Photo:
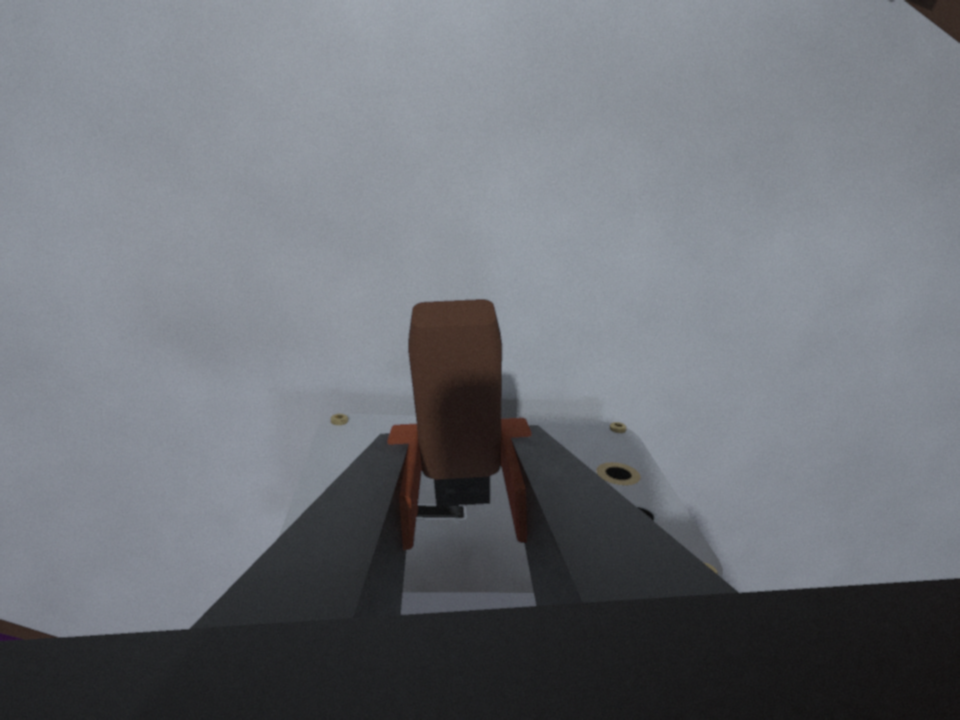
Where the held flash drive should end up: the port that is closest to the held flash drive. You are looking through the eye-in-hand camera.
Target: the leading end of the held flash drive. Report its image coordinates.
(462, 497)

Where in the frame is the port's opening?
(437, 511)

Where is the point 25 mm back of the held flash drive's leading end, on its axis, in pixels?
(459, 420)

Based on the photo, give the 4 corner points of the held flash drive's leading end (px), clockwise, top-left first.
(435, 490), (489, 487), (490, 504), (435, 507)

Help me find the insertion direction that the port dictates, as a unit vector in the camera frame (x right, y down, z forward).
[-0.07, 0.93, 0.36]

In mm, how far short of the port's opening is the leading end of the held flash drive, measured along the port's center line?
7.5 mm

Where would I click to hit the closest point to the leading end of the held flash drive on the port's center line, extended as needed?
(438, 483)

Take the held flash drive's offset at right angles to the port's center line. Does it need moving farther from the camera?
Yes.

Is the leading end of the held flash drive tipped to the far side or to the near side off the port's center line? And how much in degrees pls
21° to the far side

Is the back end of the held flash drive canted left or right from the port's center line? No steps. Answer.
left

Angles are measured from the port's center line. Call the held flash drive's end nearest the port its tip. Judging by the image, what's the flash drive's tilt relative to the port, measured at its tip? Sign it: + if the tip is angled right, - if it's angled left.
5°
